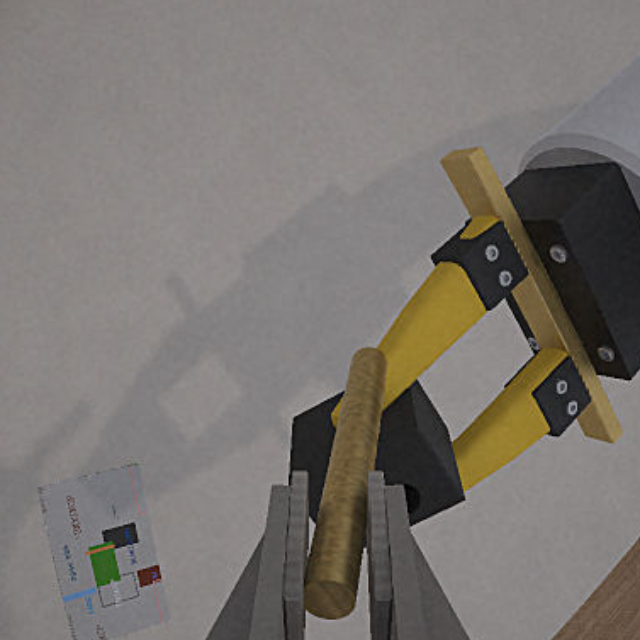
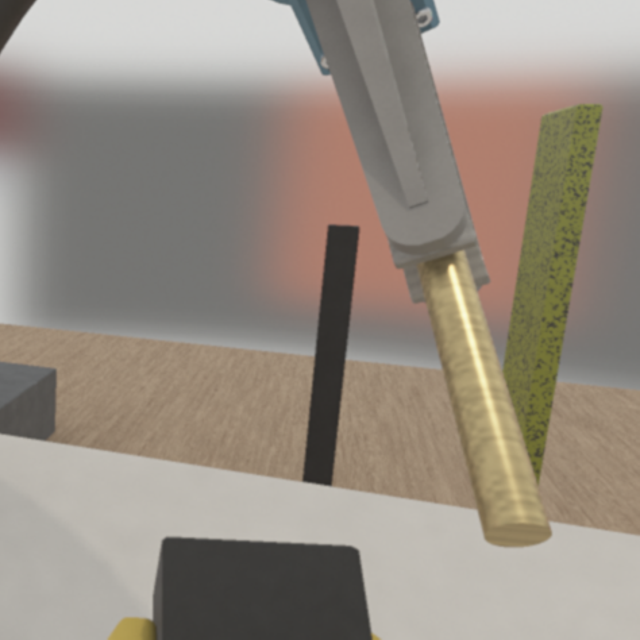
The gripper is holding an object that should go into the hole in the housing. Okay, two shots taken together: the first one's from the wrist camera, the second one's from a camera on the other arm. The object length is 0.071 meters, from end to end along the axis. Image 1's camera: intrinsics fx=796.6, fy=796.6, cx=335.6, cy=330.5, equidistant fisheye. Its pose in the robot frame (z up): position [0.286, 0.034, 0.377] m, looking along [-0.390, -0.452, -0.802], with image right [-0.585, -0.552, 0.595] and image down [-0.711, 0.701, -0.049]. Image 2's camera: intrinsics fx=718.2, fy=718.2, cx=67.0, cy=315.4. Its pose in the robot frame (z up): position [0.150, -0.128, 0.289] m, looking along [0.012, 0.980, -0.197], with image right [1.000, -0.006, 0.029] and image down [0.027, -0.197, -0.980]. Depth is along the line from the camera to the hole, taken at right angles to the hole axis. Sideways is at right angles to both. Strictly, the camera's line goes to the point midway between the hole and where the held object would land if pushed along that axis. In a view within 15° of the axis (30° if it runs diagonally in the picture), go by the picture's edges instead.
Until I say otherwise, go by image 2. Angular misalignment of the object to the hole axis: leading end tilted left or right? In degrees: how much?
left, 0.9 degrees
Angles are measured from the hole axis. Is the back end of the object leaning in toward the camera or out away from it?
away
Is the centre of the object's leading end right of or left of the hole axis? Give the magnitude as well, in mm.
right, 39.3 mm
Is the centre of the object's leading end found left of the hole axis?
no
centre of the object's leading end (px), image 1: (369, 363)
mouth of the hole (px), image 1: (399, 501)
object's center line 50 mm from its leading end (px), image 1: (344, 508)
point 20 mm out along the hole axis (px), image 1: (407, 555)
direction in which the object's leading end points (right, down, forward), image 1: [0.12, -0.43, 0.90]
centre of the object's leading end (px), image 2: (517, 535)
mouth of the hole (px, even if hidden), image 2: (218, 564)
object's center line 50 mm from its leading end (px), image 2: (440, 260)
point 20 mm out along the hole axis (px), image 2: (212, 438)
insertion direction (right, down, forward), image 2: [-0.07, 0.84, -0.54]
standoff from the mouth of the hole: 2.4 mm
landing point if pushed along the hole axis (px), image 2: (522, 554)
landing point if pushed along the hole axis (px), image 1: (368, 358)
